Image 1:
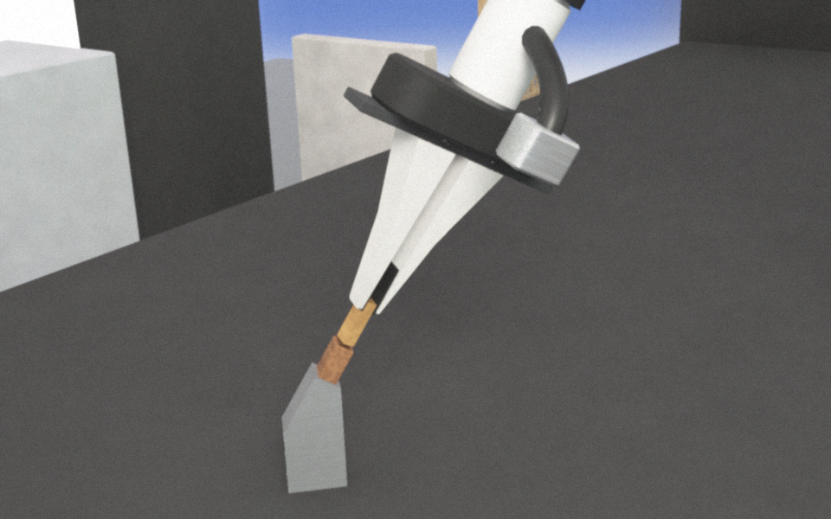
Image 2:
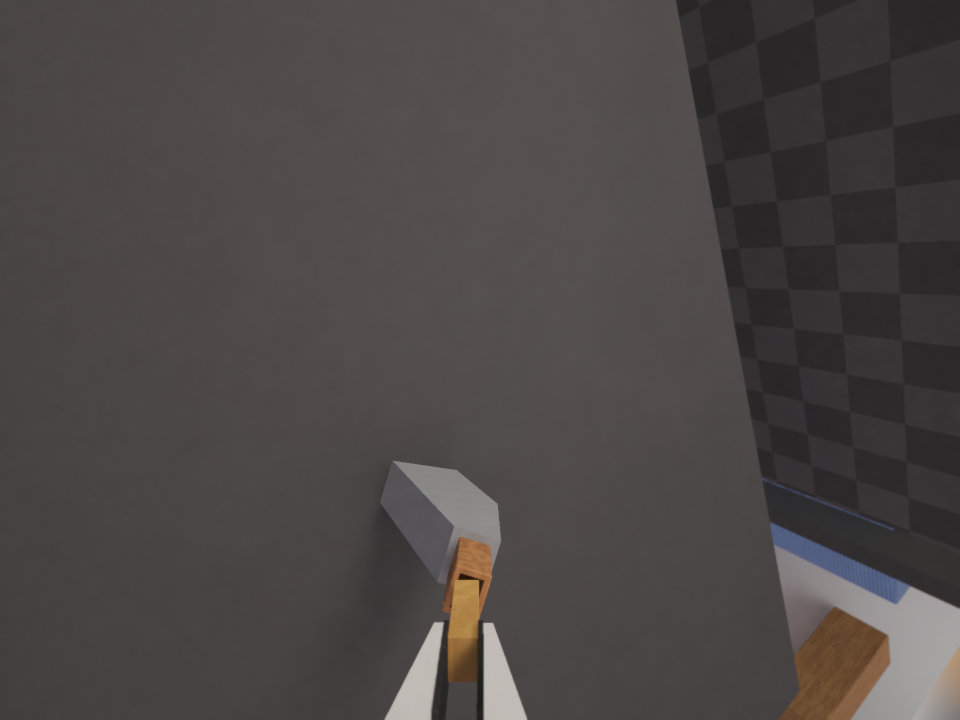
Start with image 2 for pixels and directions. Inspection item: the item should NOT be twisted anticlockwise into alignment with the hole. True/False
True

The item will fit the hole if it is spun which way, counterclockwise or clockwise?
clockwise
